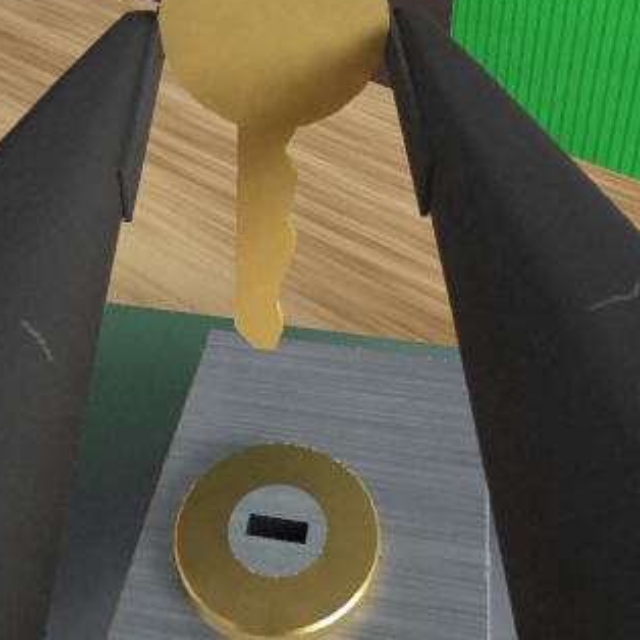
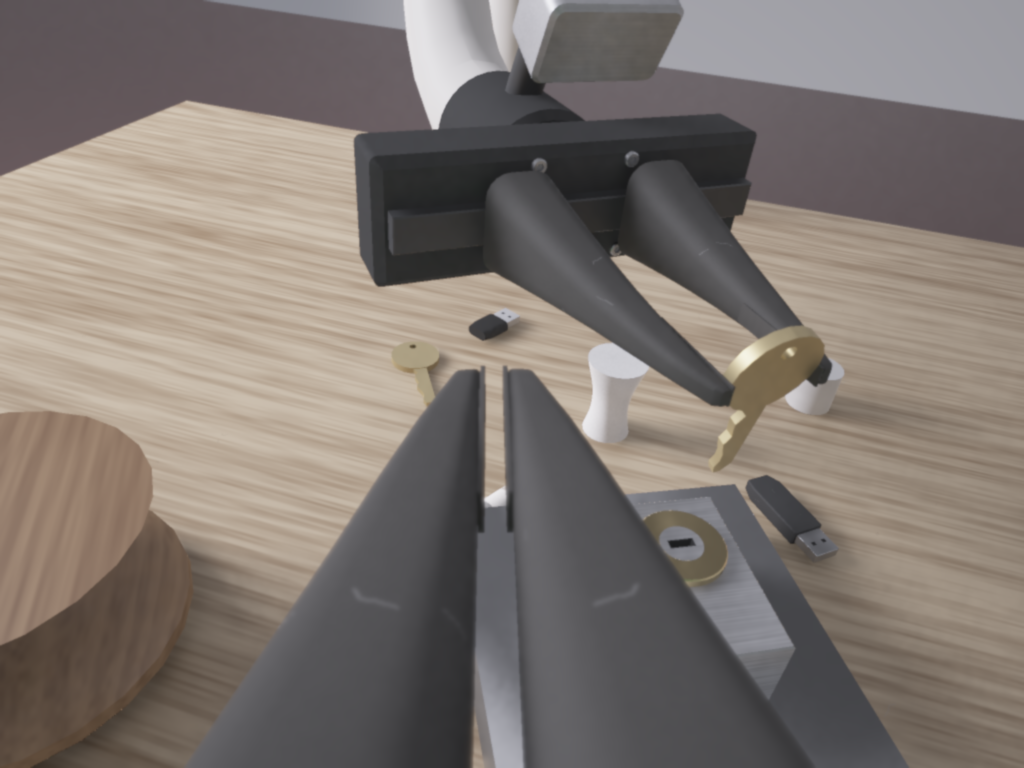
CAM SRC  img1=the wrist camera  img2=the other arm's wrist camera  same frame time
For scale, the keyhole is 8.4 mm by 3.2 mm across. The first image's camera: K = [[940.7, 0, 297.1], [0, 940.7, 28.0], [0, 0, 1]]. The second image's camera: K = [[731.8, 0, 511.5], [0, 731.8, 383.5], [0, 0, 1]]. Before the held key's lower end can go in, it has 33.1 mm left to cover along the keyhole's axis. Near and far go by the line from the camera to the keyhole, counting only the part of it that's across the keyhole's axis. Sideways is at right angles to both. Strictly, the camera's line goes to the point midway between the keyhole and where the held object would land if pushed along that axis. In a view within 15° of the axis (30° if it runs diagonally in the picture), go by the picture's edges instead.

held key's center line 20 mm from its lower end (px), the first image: (269, 194)
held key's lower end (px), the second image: (714, 468)
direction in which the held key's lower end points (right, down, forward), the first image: [-0.03, 0.97, 0.25]
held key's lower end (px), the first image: (265, 343)

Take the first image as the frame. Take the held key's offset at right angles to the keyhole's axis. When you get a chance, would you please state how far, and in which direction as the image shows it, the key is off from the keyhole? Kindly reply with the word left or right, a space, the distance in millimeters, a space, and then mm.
left 1.2 mm

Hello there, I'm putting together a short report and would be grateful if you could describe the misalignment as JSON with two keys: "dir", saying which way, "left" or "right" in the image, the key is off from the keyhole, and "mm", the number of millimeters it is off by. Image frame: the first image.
{"dir": "left", "mm": 1.2}
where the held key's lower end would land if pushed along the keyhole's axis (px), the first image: (268, 516)

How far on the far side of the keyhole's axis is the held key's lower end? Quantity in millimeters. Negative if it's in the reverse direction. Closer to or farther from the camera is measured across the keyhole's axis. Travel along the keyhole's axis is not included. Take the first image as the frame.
1.9

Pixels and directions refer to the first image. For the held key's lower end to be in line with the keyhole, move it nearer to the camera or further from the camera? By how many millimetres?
nearer, 1.9 mm
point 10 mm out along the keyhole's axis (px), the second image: (688, 520)
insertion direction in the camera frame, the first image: [0.00, 0.89, 0.46]
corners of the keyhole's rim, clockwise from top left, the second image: (666, 540), (692, 537), (696, 545), (670, 548)
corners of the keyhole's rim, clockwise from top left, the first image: (249, 513), (309, 522), (305, 544), (244, 534)

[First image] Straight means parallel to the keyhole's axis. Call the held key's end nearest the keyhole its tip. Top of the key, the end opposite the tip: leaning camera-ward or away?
Away

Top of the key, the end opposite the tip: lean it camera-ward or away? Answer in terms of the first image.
Camera-ward
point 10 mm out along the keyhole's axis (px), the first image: (276, 480)

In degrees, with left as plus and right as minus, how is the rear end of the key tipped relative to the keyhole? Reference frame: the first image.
-2°

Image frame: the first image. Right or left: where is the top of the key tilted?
right
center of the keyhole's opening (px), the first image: (277, 528)
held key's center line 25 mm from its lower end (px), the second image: (746, 413)
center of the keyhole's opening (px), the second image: (681, 543)

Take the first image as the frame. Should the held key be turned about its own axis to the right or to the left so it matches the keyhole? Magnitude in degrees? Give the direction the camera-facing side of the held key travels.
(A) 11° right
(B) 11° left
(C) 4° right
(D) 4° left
B
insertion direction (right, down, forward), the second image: [-0.07, 0.80, 0.60]
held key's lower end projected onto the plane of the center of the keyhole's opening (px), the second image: (688, 546)

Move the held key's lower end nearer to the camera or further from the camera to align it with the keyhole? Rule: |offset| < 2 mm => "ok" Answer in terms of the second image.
ok
